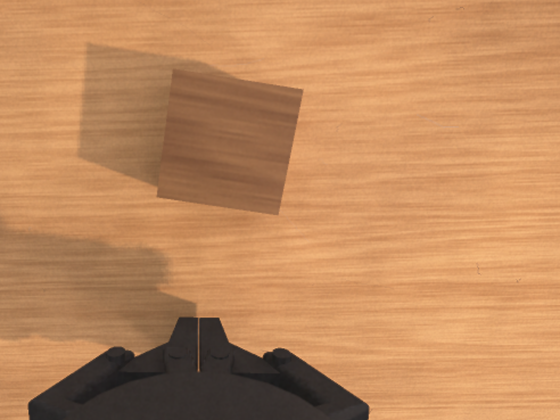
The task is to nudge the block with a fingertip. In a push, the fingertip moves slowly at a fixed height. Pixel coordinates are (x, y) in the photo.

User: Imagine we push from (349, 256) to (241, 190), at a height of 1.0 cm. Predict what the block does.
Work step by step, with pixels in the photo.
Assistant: In the photo, it goes mostly left.
The center of mass is at (225, 145).
The push's line passes below the center of mass.
Pushing left, below the center of mass, turns it clockwise.
Answer: It slides, and turns clockwise by about 35° (seen from above).
